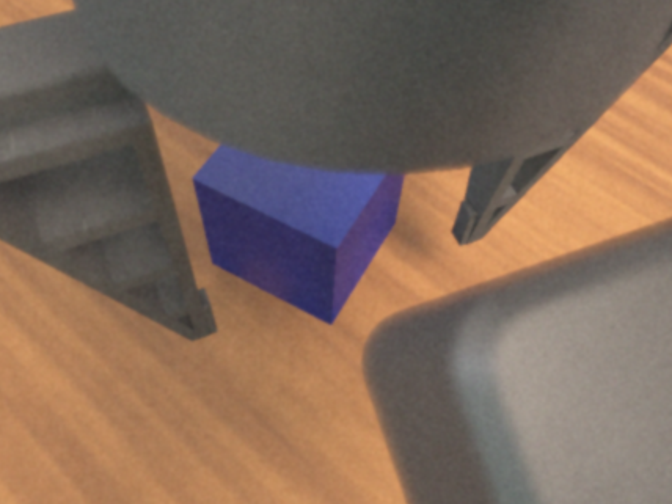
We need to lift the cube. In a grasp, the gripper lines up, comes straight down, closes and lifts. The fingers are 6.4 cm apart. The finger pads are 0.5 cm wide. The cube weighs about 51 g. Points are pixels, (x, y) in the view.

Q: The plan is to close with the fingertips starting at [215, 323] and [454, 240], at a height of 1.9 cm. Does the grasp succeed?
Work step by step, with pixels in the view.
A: Way in: clear.
The fingers overlap it by 2.0 cm from their tips.
They meet a corner or a slope.
That's too steep for friction to hold.
Answer: No.
